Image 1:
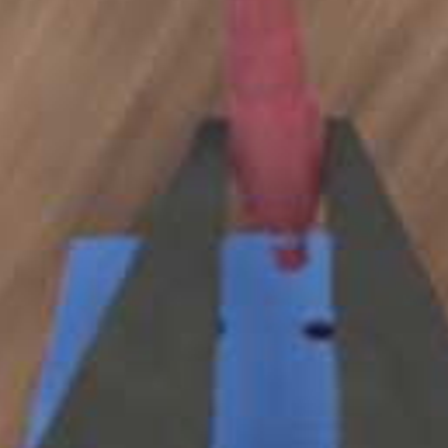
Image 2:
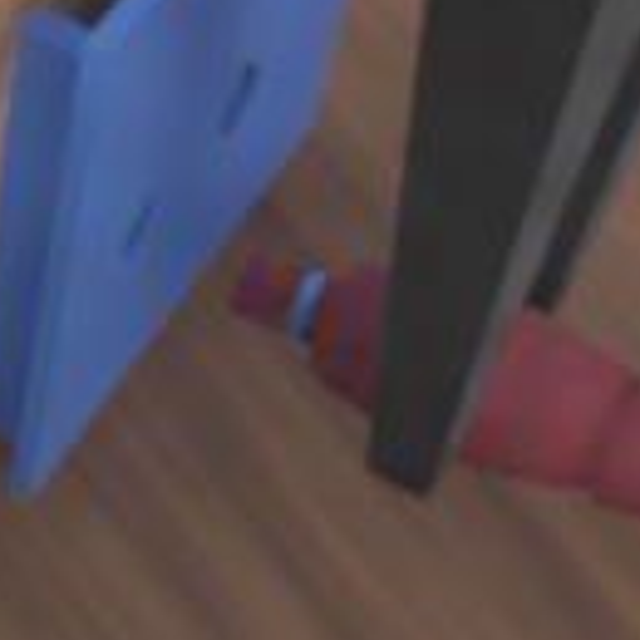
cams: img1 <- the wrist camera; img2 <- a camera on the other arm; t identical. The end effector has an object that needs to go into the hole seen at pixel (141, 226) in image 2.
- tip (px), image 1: (292, 260)
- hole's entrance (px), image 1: (319, 326)
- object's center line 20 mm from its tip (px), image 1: (277, 150)
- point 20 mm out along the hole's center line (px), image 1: (316, 216)
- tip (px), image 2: (242, 280)
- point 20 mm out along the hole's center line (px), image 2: (358, 332)
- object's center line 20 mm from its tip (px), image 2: (464, 372)
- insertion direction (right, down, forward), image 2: [-0.86, -0.46, 0.21]
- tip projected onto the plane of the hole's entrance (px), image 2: (155, 237)
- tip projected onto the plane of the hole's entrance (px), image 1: (293, 304)
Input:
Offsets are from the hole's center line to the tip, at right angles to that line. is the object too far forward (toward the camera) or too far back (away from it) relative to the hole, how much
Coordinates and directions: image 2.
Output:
too far back, 6 mm
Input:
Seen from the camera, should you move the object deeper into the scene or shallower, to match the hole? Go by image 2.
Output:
Shallower
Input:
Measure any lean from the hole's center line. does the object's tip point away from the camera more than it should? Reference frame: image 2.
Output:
no
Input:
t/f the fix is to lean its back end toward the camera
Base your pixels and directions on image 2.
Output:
true
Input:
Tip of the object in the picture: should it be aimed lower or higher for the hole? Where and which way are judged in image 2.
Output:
higher
